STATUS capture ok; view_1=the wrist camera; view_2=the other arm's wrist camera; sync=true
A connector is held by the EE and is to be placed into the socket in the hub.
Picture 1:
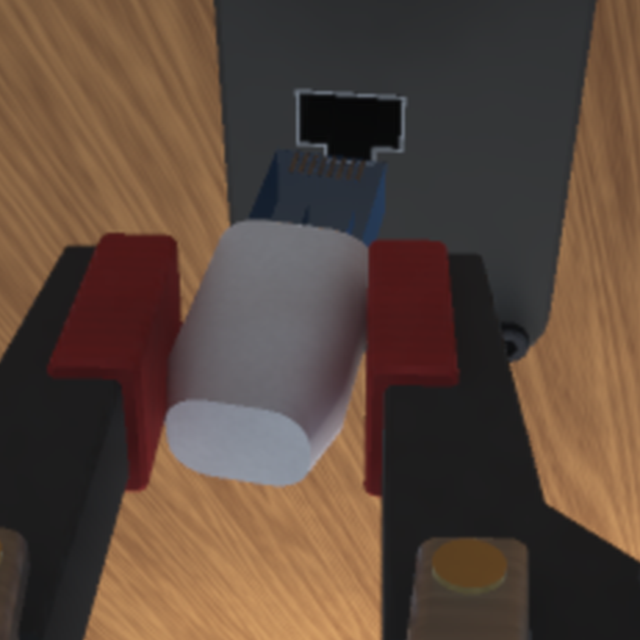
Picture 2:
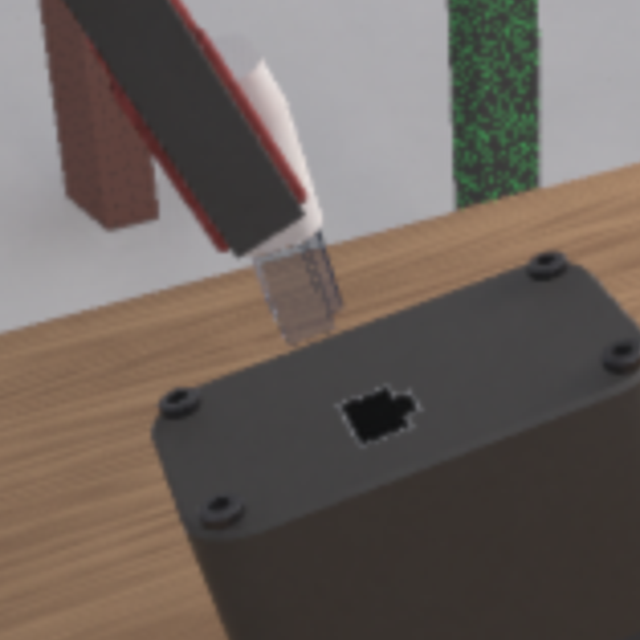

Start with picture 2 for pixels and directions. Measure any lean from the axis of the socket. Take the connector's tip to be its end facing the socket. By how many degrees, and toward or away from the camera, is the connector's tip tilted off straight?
6 degrees, away from the camera.

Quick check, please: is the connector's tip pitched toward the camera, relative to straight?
No

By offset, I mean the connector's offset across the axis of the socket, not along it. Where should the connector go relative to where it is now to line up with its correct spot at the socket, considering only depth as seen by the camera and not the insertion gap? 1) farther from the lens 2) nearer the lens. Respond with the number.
1

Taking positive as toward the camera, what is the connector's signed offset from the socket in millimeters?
+0.7 mm

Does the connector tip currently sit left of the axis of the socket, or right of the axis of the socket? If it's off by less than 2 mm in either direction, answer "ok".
Left

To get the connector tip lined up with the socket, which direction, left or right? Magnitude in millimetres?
Right, 5.2 mm

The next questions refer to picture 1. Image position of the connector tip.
[331, 179]

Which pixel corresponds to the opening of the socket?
[350, 121]

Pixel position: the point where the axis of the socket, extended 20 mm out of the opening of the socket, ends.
[332, 227]

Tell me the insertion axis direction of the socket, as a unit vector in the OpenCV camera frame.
[0.08, -0.68, 0.72]

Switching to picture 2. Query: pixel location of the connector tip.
[301, 316]

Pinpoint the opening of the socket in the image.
[374, 416]

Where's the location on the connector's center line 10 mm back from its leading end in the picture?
[280, 254]

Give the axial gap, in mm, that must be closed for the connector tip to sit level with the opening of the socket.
18.4 mm

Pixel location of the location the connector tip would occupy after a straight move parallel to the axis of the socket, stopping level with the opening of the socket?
[339, 430]

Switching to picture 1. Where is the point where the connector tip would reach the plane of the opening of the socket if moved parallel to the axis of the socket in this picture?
[349, 83]
